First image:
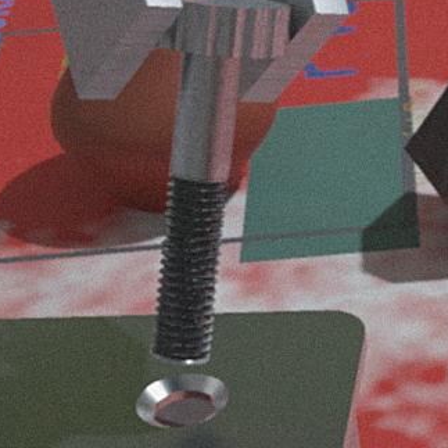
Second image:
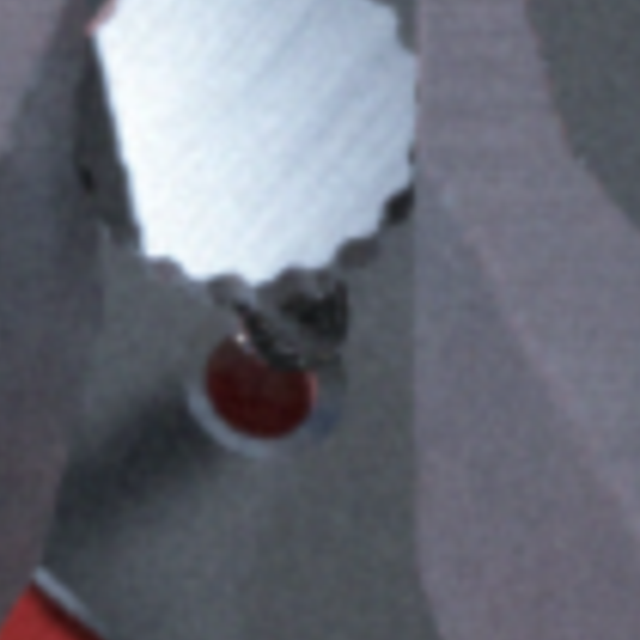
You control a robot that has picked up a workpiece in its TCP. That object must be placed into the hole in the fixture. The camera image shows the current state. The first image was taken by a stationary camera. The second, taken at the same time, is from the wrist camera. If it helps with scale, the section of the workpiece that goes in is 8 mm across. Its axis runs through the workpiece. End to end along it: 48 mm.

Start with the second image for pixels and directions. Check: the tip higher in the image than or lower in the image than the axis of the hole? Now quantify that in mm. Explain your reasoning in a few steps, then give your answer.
Tip at (295, 320), hole at (265, 378)
Gap along the axis ≈ 7.7 mm
Pushed straight in, it lands at (265, 357)
Its miss has a component of 21.3 px up in the image
Scale that way ≈ 12.86 px/mm
Offset = 21.3 / 12.86 = 1.7 mm
So: higher, 1.7 mm
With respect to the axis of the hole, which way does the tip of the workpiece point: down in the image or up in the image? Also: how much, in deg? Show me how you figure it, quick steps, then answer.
Tip at (295, 320)
30 mm back along its center line: (268, 201)
If it were straight, that would be at (431, 149)
The difference has a component of 62.0 px down in the image
At about 14.97 px/mm, that's 62.0 / 14.97 = 4.1 mm
Its top leans asin(4.1 / 30) = 8° that way, so its tip points up in the image
So: up, 8 degrees
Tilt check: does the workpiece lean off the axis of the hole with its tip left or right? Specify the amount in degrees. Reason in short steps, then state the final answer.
Tip at (295, 320)
30 mm back along its center line: (268, 201)
If it were straight, that would be at (431, 149)
The difference has a component of 154.6 px left
At about 15.91 px/mm, that's 154.6 / 15.91 = 9.7 mm
Its top leans asin(9.7 / 30) = 19° that way, so its tip points right
So: right, 19 degrees
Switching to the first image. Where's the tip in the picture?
(179, 356)
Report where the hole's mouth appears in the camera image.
(182, 400)
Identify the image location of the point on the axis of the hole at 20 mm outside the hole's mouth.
(160, 270)
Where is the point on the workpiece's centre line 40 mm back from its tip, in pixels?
(212, 56)
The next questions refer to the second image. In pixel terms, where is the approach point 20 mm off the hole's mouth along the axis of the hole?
(346, 279)
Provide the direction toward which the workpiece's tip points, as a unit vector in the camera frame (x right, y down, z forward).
[0.00, 0.32, 0.95]
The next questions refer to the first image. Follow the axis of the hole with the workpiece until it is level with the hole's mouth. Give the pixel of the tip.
(187, 405)
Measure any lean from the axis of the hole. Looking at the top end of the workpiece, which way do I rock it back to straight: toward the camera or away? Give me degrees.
Toward the camera, 14°
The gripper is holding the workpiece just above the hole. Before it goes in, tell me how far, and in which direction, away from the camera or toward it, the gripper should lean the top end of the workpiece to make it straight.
14 degrees, toward the camera
